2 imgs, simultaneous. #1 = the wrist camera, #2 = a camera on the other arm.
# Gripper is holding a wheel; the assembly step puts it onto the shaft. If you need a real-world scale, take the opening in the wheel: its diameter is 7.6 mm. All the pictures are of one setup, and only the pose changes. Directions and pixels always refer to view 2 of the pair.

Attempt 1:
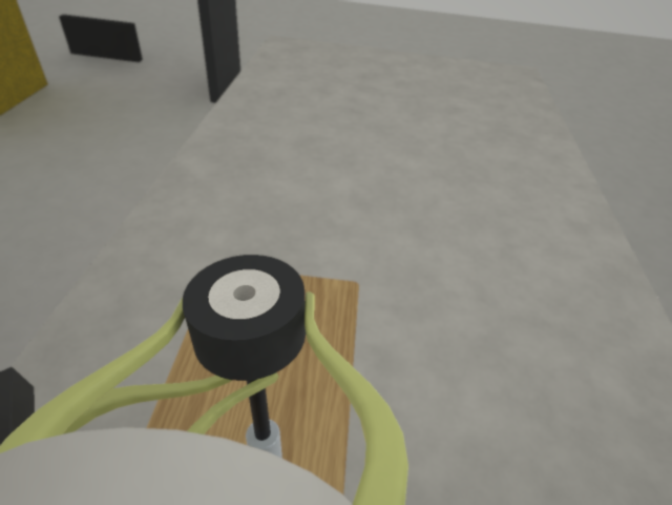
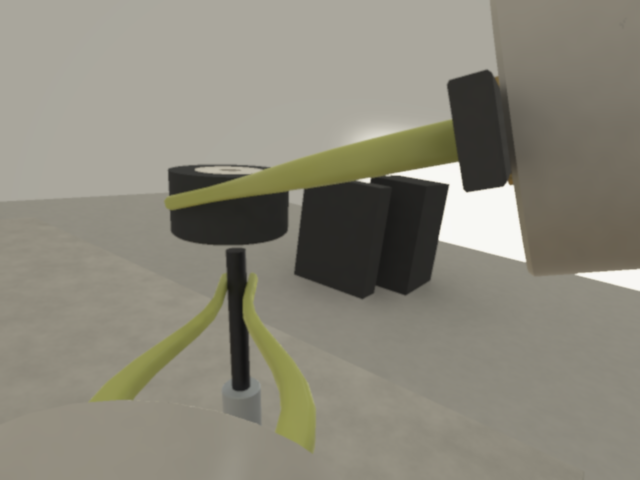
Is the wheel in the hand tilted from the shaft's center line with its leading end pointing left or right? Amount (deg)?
left, 2°
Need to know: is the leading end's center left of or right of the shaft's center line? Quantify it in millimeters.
left, 1.4 mm
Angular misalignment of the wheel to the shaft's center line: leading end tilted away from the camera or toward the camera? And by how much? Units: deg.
away, 1°
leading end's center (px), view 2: [231, 230]
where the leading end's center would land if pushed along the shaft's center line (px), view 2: [231, 249]

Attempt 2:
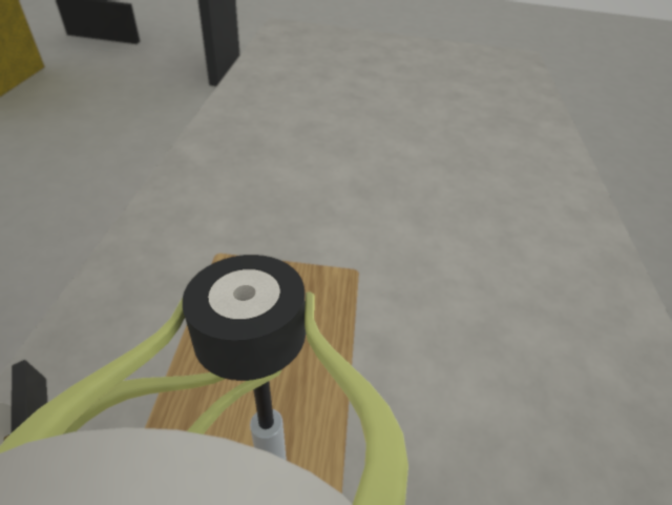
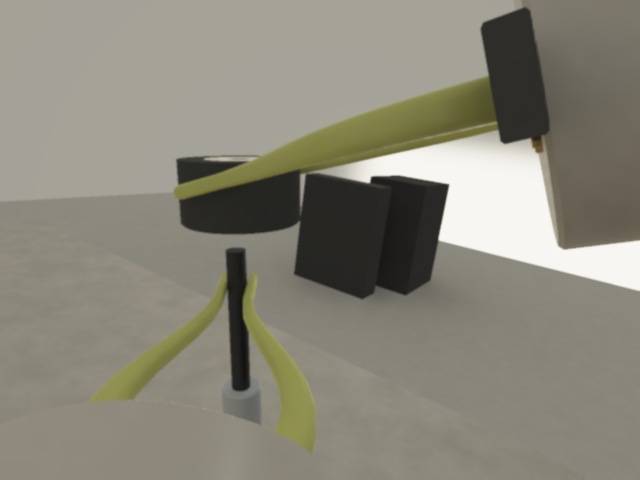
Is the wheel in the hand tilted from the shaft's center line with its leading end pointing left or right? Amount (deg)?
0°
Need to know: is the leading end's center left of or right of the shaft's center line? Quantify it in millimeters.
right, 2.5 mm
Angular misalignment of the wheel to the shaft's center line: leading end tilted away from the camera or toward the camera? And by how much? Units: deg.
0°
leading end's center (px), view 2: [241, 221]
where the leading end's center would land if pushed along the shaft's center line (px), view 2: [243, 251]

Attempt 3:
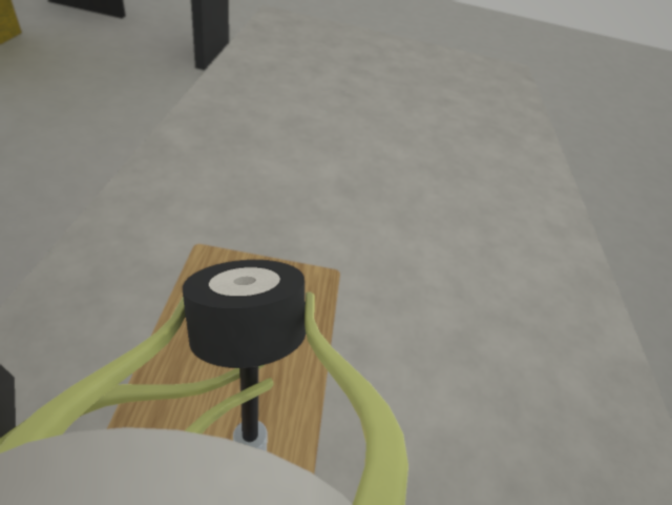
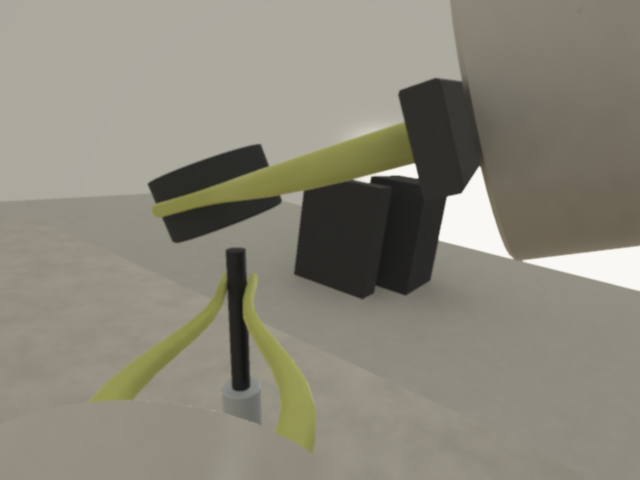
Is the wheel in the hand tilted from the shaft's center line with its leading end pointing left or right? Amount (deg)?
right, 19°
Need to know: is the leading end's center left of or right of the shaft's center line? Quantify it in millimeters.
left, 1.9 mm
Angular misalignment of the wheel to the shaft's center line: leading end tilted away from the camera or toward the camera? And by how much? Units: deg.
toward, 8°
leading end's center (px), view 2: [229, 222]
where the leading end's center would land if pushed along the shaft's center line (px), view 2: [230, 249]

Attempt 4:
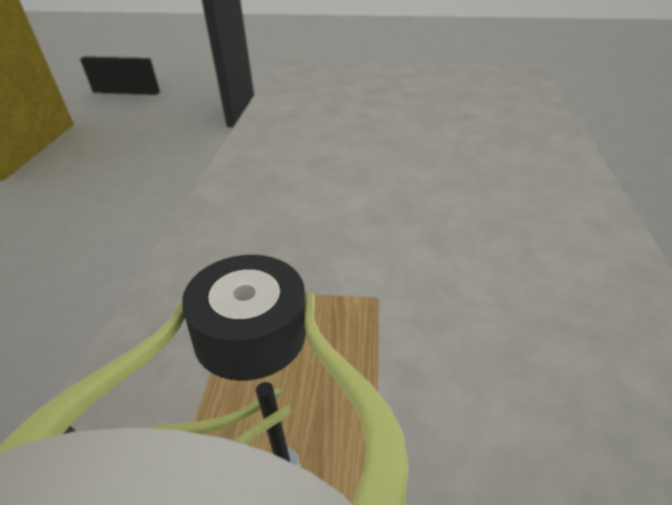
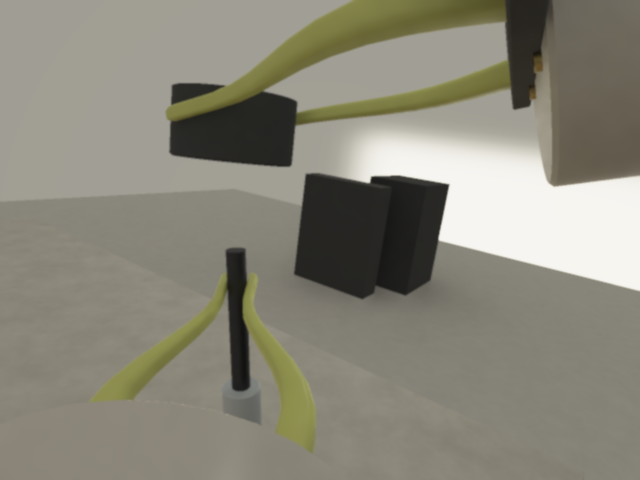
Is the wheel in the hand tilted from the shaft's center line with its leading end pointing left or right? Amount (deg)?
left, 6°
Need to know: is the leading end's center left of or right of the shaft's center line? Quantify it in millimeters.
0.0 mm
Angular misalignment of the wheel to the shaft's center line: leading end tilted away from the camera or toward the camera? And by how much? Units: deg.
toward, 2°
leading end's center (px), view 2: [232, 161]
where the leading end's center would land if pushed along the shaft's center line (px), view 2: [235, 249]
